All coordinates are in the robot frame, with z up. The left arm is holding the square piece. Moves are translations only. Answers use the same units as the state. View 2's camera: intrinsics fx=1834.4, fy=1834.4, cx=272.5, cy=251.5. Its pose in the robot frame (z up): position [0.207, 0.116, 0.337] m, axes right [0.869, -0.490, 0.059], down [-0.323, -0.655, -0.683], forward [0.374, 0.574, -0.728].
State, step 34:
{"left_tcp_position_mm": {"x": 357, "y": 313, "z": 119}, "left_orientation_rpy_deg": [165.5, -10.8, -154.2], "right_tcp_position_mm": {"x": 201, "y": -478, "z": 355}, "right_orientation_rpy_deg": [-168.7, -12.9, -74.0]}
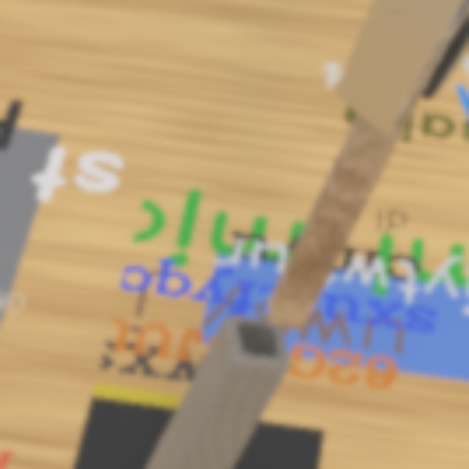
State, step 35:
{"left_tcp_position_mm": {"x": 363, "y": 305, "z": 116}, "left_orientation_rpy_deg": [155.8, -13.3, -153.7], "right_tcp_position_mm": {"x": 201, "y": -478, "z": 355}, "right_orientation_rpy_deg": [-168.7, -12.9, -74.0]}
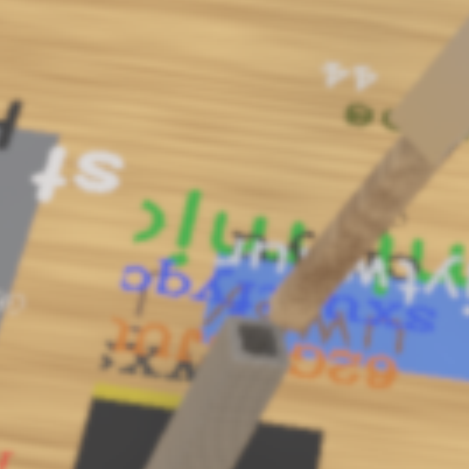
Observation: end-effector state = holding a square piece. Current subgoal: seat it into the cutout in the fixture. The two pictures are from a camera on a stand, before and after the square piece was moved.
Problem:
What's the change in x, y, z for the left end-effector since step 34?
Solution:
{"x": 6, "y": -8, "z": -3}
